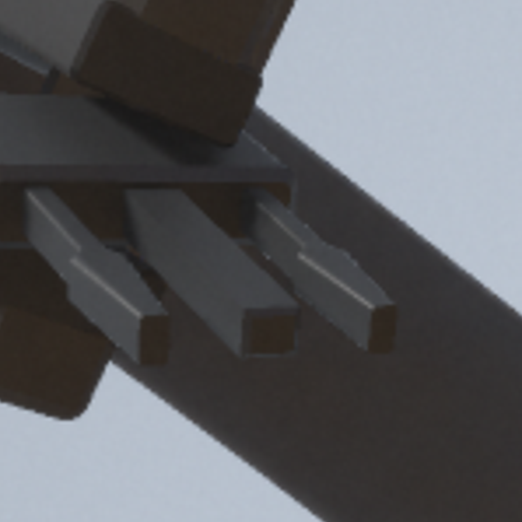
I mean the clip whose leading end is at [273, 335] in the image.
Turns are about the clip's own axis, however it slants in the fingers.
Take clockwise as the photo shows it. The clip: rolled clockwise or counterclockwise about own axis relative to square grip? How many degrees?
23.6° counterclockwise

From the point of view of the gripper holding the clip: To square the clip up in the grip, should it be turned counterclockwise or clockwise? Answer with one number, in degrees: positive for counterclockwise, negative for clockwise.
23.6
